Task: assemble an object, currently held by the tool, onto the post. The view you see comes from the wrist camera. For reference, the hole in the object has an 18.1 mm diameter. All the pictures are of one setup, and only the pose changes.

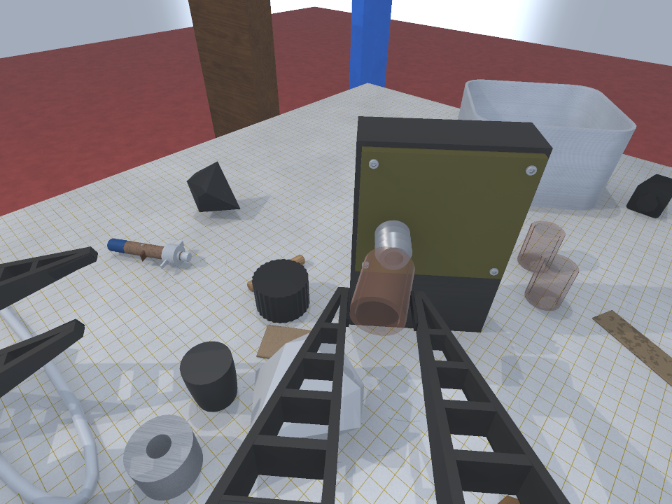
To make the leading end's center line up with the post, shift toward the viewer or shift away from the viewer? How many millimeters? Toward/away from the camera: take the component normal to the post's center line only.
0 mm

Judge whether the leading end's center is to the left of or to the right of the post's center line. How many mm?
2 mm left
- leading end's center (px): [389, 266]

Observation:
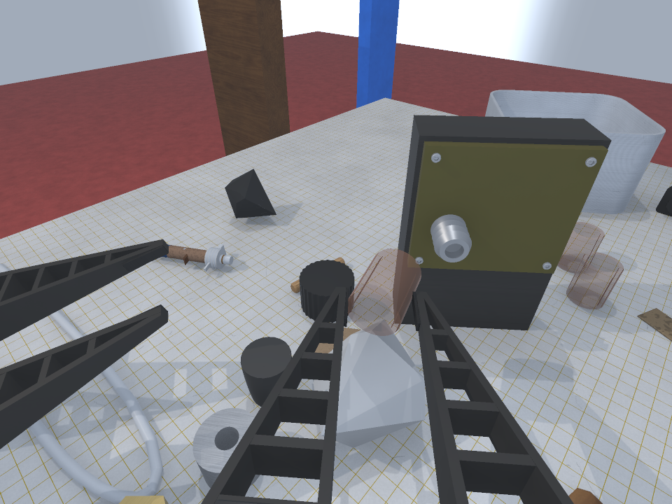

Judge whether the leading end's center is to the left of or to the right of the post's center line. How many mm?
27 mm left
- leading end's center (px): [396, 269]

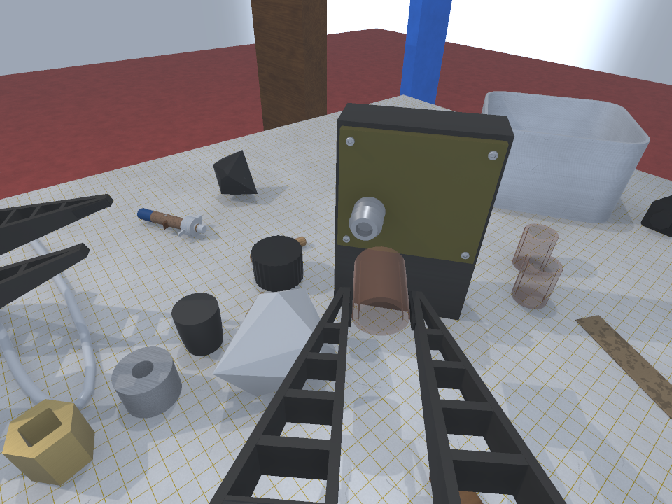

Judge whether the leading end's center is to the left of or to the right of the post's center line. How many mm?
11 mm right
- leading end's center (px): [379, 265]

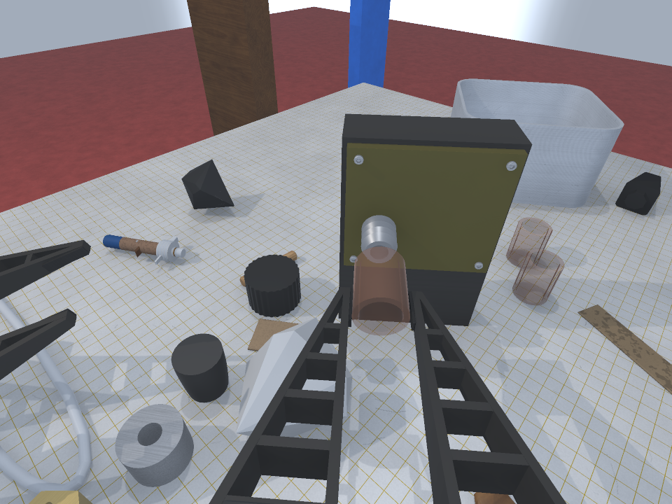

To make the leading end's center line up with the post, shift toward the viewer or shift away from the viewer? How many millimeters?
0 mm

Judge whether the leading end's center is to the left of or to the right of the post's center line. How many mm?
0 mm
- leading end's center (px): [379, 265]

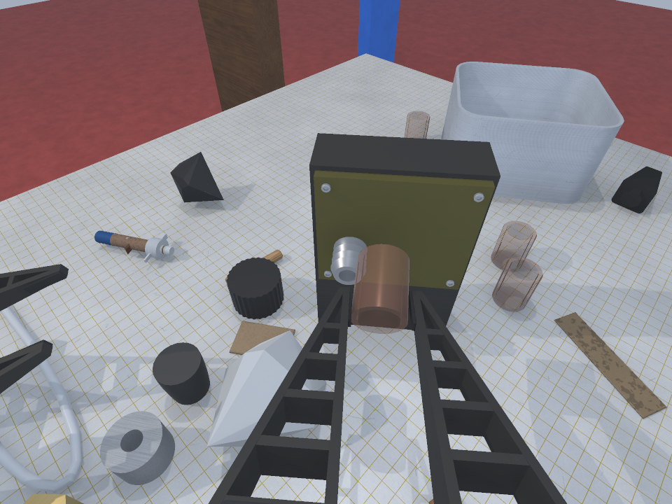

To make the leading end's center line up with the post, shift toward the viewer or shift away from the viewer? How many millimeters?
16 mm away

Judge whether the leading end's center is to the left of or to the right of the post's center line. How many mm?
16 mm right
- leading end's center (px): [383, 259]

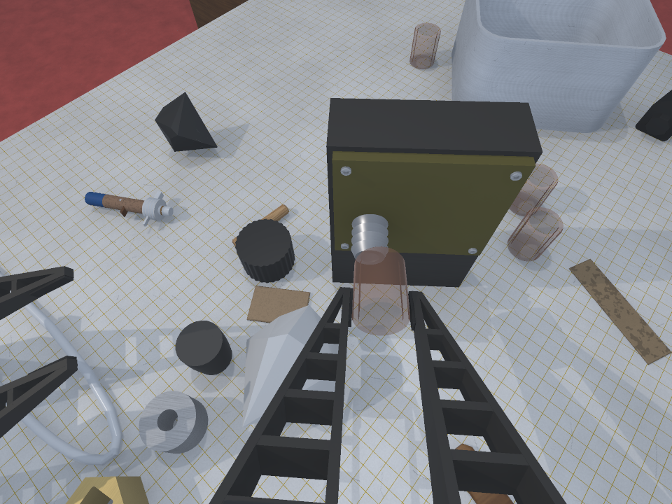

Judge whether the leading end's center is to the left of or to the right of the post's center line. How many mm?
5 mm right
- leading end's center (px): [379, 265]
